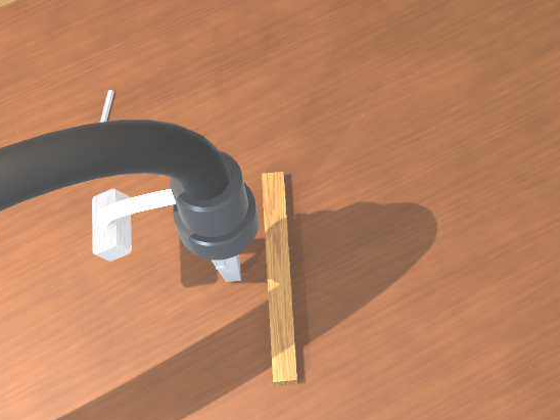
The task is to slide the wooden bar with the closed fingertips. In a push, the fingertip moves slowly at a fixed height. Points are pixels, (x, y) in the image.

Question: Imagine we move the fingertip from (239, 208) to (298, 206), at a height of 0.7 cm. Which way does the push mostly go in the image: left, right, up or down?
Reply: right

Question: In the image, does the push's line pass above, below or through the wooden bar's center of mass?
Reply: Above it

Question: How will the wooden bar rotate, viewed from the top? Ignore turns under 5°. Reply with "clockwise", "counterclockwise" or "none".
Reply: clockwise
